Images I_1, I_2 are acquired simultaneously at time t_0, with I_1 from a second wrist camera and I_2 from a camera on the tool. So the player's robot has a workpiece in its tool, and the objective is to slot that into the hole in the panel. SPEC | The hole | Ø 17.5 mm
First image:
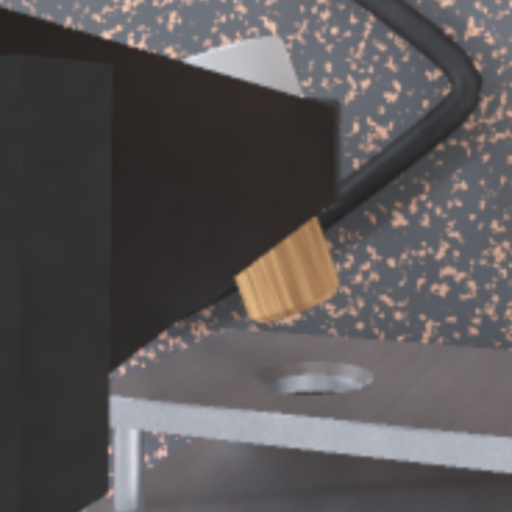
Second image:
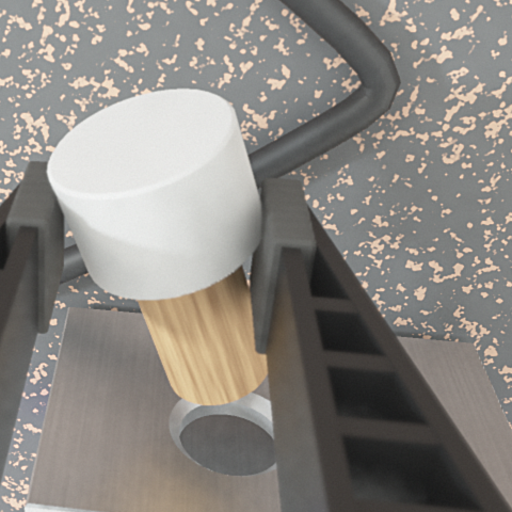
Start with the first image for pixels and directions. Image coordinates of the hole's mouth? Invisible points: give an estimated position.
(312, 377)

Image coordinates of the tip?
(298, 307)

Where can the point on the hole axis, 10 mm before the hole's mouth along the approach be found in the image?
(313, 319)

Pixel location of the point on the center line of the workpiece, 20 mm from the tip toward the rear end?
(259, 200)

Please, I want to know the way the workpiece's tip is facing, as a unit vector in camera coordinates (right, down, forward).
[0.35, 0.94, -0.04]

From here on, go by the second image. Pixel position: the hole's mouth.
(231, 428)

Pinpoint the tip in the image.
(221, 372)

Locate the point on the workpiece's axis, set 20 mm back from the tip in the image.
(188, 280)

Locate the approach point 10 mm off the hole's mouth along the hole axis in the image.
(237, 383)

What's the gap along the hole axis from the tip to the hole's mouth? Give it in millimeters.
12.0 mm

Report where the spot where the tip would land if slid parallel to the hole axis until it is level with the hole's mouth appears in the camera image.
(214, 426)

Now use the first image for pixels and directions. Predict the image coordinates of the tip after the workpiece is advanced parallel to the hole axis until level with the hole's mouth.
(297, 375)

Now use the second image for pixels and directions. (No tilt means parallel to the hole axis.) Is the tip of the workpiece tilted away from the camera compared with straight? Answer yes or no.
yes

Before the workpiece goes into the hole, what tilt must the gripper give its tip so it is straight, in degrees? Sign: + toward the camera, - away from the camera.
+7.8°

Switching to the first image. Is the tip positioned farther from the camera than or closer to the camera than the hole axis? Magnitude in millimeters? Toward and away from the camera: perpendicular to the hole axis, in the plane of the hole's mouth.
1.1 mm farther

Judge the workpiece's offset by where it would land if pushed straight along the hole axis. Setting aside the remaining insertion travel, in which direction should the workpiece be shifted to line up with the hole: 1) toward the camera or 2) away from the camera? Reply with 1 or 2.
1
